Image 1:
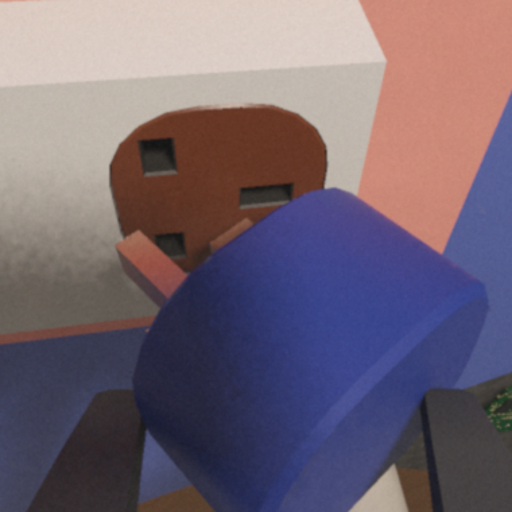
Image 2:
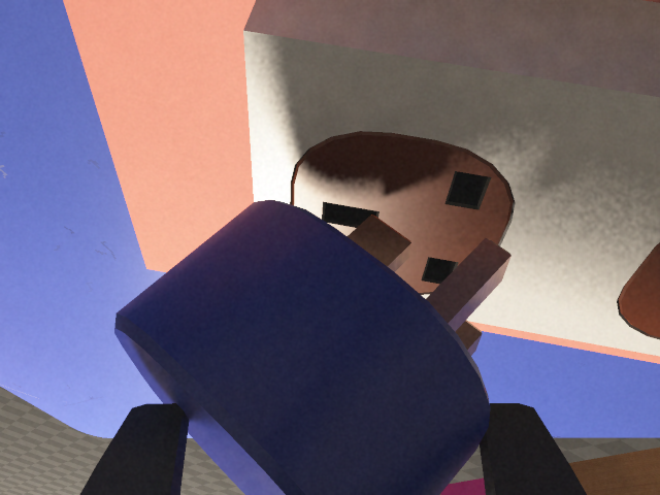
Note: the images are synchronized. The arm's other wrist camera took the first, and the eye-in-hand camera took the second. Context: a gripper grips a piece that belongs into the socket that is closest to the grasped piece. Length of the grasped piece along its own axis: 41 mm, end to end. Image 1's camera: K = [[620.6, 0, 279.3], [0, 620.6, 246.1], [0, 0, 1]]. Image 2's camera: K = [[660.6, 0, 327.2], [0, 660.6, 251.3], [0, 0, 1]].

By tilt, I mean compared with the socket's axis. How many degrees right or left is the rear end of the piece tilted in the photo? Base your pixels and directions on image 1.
33.0° right.

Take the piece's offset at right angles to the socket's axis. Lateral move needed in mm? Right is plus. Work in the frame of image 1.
6.2 mm

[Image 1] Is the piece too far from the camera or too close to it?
Too far from the camera, by 3.8 mm.

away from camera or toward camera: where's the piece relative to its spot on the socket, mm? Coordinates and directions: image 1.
away from camera, 3.8 mm

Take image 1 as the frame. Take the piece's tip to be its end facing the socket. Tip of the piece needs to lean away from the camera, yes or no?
No

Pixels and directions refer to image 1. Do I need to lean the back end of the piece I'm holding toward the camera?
No.

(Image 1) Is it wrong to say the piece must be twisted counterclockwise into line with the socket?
Yes

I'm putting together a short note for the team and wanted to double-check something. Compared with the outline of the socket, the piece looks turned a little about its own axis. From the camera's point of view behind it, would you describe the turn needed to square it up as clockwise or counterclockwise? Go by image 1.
Clockwise

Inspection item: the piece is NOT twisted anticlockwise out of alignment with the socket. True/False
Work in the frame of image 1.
False
